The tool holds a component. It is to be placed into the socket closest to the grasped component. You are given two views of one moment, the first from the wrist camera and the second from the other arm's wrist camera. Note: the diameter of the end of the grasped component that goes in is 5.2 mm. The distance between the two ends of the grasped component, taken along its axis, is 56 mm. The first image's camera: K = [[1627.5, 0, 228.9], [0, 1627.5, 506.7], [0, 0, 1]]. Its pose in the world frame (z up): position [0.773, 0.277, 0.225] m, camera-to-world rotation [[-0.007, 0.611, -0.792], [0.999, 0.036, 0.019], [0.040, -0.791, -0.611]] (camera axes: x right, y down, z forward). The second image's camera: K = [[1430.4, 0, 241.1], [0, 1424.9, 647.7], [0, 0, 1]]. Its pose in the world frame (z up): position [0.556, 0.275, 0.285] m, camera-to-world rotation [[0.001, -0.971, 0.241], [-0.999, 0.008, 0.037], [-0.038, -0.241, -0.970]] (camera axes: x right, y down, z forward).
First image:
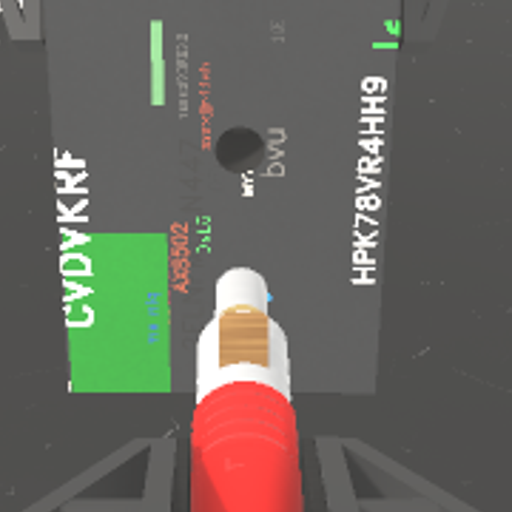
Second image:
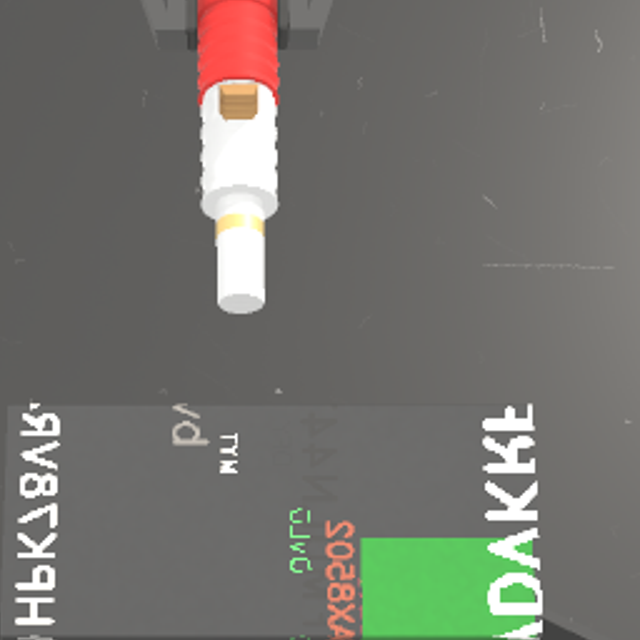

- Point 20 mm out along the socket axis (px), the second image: [242, 378]
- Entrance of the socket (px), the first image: [240, 150]
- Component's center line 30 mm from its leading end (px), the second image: [238, 59]
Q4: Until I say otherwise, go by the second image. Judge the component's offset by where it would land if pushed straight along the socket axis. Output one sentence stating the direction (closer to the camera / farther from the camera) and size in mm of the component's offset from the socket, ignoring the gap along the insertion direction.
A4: The component is 2.0 mm farther from the camera.
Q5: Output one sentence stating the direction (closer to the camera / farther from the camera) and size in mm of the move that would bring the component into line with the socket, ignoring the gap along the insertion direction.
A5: Move it 2.0 mm closer to the camera.
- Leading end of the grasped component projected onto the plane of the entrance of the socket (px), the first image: [241, 166]
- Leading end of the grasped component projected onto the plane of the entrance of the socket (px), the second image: [240, 564]
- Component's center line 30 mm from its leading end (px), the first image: [245, 457]
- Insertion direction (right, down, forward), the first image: [0.01, -0.59, 0.81]
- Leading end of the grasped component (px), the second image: [240, 303]
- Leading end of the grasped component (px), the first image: [241, 289]
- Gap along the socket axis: 2.96 cm
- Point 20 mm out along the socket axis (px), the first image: [240, 228]
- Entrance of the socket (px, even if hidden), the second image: [242, 559]
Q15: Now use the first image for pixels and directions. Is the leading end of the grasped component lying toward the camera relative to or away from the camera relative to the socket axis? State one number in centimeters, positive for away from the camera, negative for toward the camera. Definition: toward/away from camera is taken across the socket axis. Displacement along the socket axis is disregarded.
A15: 0.20
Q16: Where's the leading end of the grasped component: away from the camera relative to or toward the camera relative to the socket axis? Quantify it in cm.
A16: Away, 0.20 cm
